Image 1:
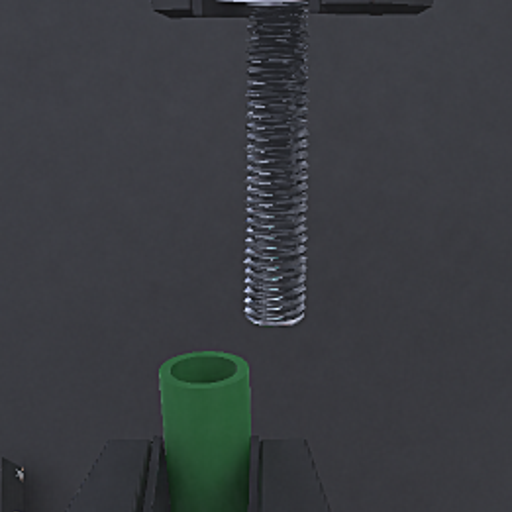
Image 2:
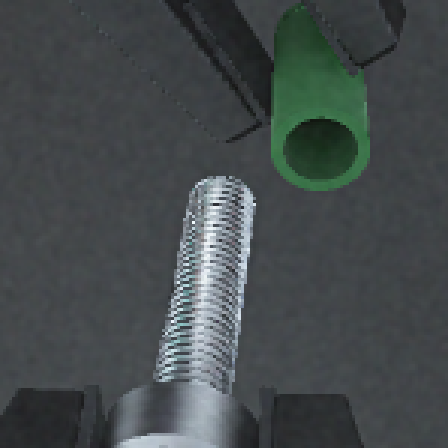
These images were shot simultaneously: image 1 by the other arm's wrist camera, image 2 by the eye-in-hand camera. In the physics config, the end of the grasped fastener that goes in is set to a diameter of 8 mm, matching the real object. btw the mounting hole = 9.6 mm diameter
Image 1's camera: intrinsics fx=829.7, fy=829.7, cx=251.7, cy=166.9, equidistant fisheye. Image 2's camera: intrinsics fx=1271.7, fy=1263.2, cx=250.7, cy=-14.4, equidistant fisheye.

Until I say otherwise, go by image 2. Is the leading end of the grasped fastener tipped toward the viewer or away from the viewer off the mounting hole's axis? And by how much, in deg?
0°
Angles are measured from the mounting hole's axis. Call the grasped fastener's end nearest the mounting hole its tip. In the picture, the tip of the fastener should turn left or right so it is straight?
left
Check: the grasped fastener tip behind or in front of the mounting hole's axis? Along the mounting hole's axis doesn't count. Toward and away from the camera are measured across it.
Behind
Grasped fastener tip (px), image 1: (274, 316)
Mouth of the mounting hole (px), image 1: (203, 369)
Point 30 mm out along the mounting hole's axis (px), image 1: (193, 160)
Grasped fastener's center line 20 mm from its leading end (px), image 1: (276, 165)
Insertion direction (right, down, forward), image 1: [0.03, 0.98, 0.19]
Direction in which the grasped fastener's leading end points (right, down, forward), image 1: [0.00, 0.98, 0.21]
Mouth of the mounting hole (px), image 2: (320, 150)
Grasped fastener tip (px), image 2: (222, 200)
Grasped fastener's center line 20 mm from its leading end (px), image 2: (205, 305)
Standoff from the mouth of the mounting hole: 10.2 mm
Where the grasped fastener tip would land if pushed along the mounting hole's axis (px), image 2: (226, 154)
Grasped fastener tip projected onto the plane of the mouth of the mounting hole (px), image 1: (276, 386)
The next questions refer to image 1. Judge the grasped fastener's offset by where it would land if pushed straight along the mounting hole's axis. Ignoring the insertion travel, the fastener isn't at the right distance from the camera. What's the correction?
Move it farther from the camera.
